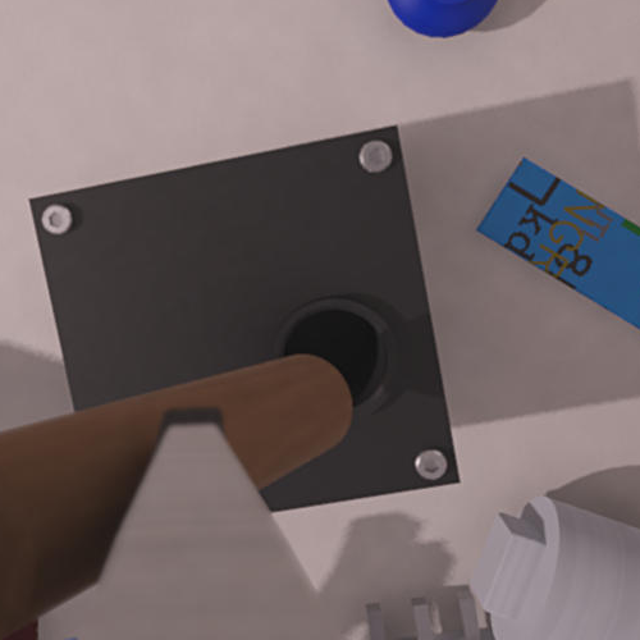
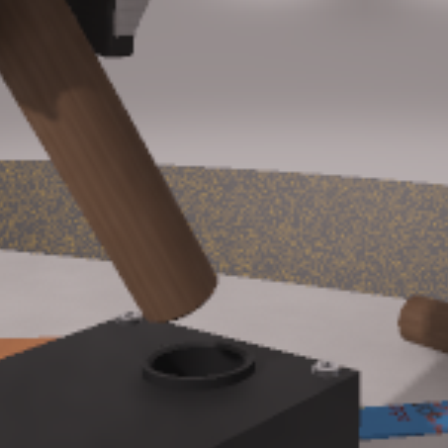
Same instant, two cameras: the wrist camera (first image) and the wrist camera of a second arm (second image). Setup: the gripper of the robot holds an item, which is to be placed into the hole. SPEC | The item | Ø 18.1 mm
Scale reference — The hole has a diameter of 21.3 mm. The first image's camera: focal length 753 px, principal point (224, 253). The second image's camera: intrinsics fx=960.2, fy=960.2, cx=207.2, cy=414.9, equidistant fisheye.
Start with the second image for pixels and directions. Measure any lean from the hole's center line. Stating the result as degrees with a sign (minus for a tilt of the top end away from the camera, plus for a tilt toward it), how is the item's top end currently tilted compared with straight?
+10.9°
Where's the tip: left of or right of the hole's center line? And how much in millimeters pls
2.8 mm left
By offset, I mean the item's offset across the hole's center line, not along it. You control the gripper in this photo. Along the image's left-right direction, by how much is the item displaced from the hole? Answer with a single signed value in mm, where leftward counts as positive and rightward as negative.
+2.8 mm
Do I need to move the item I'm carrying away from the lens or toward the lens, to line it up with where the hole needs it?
I need to move it away from the lens.
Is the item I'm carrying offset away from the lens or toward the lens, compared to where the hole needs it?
It's offset toward the lens.
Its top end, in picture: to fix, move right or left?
right
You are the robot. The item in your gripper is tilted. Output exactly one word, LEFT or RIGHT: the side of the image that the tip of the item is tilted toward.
RIGHT
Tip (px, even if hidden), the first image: (307, 402)
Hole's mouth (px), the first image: (335, 361)
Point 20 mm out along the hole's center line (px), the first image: (343, 387)
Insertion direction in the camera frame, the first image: [0.07, -0.09, 0.99]
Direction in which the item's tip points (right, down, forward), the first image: [0.49, 0.01, 0.87]
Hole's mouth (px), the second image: (197, 358)
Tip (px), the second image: (182, 300)
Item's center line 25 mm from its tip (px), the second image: (128, 204)
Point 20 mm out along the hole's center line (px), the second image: (193, 274)
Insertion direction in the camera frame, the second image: [0.04, 0.92, 0.40]
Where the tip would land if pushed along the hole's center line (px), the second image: (186, 369)
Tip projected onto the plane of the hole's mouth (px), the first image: (304, 380)
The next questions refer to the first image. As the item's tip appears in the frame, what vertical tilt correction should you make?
Tip tilted up
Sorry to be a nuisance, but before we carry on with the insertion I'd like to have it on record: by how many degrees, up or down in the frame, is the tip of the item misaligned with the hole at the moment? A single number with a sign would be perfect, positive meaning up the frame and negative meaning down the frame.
-5.1°
